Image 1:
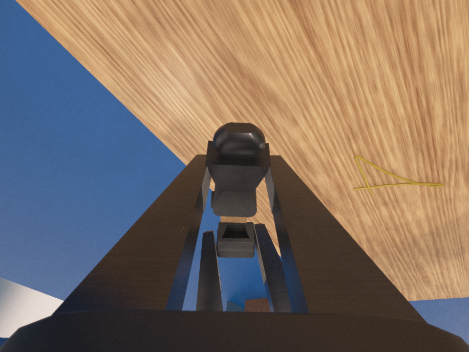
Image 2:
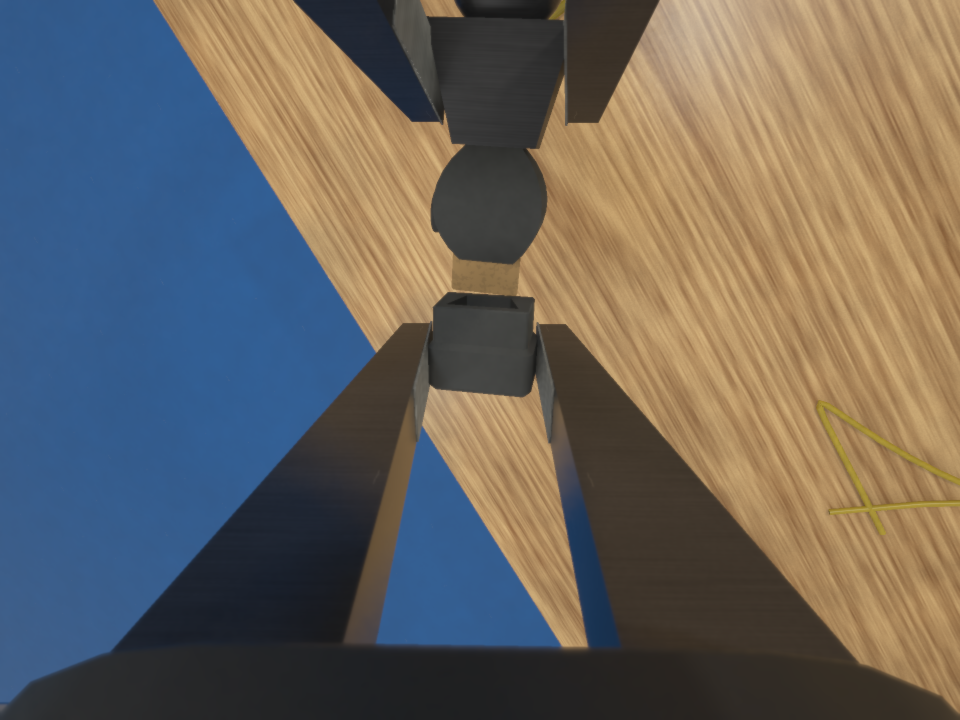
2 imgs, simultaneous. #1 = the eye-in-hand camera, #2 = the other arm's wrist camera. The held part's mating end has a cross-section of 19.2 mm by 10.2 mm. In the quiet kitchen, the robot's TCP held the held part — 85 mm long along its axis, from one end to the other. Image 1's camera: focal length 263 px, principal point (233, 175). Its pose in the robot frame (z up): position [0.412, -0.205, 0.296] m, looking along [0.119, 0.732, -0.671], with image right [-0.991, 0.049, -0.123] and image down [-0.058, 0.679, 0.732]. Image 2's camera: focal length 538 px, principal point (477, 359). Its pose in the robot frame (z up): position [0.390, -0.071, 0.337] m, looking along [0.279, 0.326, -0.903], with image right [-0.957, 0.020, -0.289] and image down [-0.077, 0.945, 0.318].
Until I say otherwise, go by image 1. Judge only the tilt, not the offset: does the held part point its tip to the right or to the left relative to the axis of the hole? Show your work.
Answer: Tip at (233, 216)
50 mm back along its center line: (236, 173)
If it were straight, that would be at (233, 172)
The difference has a component of 3.7 px to the right
At about 1.64 px/mm, that's 3.7 / 1.64 = 2.3 mm
Its rear end leans asin(2.3 / 50) = 3° that way, so its tip points to the left
Final answer: left

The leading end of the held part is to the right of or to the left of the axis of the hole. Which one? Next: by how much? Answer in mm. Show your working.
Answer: Tip at (233, 216), hole at (235, 231)
Gap along the axis ≈ 0.6 mm
Pushed straight in, it lands at (233, 217)
Its miss has a component of 1.9 px to the left
Scale that way ≈ 1.35 px/mm
Offset = 1.9 / 1.35 = 1.4 mm
Final answer: left, 1.4 mm

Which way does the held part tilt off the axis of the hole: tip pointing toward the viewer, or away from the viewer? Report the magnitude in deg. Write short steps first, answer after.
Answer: Tip at (233, 216)
50 mm back along its center line: (236, 173)
If it were straight, that would be at (233, 172)
The difference has a component of 0.3 px toward the viewer
At about 1.23 px/mm, that's 0.3 / 1.23 = 0.2 mm
Its rear end leans asin(0.2 / 50) = 0° that way
Final answer: 0°

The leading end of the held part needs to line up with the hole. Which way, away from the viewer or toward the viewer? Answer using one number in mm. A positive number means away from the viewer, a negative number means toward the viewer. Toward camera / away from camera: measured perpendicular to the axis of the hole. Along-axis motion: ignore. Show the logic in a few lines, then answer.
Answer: Image 1: tip at (233, 216), hole at (235, 231)
Image 2: tip at (487, 288), hole at (485, 301)
Let g be the gap along the axis, d the offset away from image 1's camera, and s the offset to the right in image 1
s ≈ -1.4 mm
In image 1 it looks 10.8 mm out along the axis: 0.48 g + 0.87 d + 0.01 s = 10.8
In image 2 it looks 3.7 mm out along the axis: 0.97 g + 0.26 d - 0.04 s = 3.7
Solving: g = 0.5 mm, d = 12.2 mm
Final answer: -12.2

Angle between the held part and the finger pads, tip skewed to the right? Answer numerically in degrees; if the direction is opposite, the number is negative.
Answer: -3

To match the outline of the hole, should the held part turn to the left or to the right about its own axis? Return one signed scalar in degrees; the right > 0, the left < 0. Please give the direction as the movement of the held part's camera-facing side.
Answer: 0
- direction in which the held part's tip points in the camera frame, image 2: [-0.06, 0.93, 0.37]
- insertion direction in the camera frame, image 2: [-0.02, 0.93, 0.36]
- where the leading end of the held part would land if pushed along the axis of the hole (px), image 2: (486, 290)

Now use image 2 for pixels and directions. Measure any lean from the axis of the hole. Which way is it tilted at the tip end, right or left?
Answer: left

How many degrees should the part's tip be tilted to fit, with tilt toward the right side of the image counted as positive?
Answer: 3°

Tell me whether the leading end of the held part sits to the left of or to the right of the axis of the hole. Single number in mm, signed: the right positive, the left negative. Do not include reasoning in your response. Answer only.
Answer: 0.4

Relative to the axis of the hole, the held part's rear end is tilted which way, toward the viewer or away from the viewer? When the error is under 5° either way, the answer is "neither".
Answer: neither
